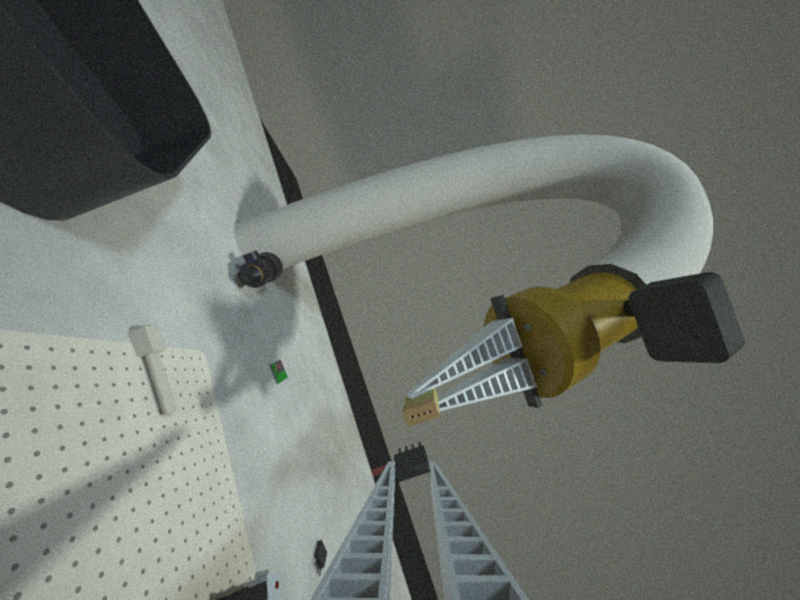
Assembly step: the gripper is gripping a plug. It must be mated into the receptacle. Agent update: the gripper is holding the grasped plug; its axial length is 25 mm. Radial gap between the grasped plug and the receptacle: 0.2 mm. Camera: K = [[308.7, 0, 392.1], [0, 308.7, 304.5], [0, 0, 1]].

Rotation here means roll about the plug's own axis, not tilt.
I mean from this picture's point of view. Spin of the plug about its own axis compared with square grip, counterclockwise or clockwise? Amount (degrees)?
17 deg counterclockwise

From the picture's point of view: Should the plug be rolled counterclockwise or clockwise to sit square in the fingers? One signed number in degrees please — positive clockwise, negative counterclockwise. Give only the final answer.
17
